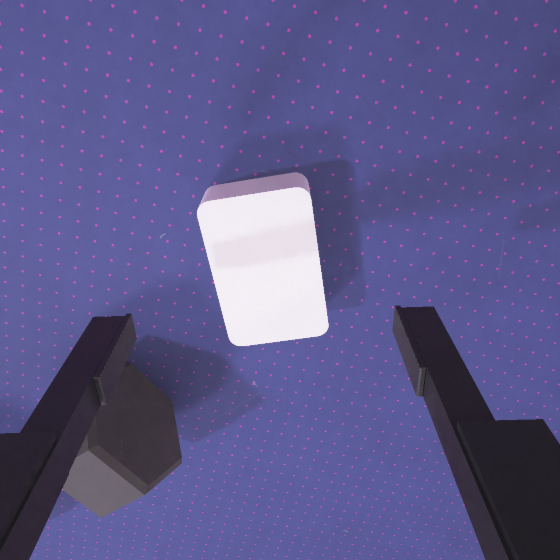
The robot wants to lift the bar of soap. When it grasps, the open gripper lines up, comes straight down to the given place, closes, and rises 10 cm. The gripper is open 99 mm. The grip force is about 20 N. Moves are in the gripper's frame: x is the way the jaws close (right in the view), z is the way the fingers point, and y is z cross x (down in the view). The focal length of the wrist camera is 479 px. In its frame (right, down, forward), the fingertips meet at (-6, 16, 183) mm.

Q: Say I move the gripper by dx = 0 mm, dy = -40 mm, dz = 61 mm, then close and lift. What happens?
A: A finger catches its edge, and pushes it aside.

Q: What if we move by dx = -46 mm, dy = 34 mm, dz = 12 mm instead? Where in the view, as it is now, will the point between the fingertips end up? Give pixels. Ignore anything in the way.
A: (164, 373)

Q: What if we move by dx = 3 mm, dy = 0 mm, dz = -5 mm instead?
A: (270, 328)

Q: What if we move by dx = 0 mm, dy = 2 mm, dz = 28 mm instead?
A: (265, 289)

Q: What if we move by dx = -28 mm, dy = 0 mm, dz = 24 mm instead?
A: (199, 293)
